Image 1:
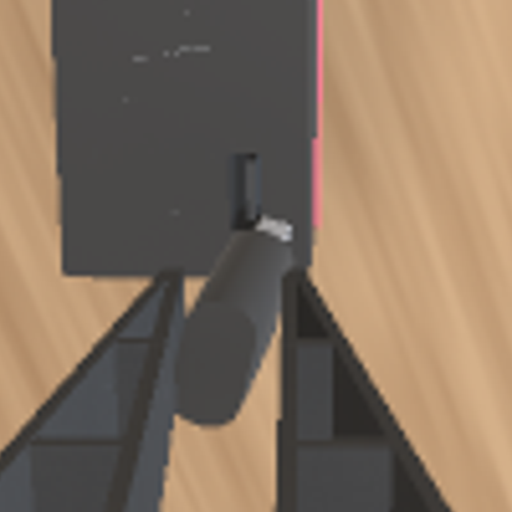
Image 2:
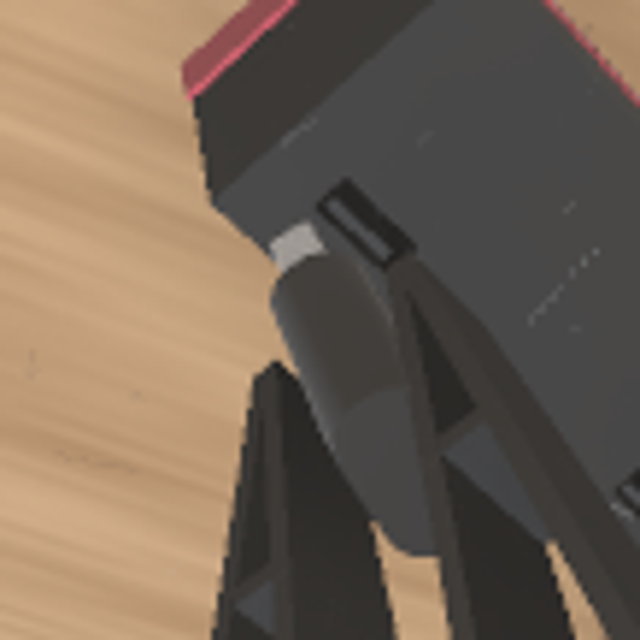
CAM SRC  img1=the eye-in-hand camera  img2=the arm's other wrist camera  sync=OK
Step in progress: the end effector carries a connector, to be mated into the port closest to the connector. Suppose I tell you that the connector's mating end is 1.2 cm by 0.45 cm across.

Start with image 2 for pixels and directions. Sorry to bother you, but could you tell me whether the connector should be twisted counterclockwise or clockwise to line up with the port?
Counterclockwise

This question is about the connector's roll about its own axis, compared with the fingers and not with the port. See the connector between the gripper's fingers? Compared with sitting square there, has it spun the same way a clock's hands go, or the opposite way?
It has spun the same way as a clock's hands, by 14°.

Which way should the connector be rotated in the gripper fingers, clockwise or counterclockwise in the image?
Counterclockwise

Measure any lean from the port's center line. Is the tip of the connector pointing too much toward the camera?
No

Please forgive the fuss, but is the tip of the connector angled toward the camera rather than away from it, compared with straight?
No

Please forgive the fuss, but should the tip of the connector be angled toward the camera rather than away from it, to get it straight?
Yes

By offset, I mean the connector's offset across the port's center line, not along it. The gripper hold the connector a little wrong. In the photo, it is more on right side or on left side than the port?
Left side

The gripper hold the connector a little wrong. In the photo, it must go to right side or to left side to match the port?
Right side

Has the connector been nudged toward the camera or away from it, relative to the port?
Toward it

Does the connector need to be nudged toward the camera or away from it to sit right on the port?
Away from it

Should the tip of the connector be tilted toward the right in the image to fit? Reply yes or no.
yes
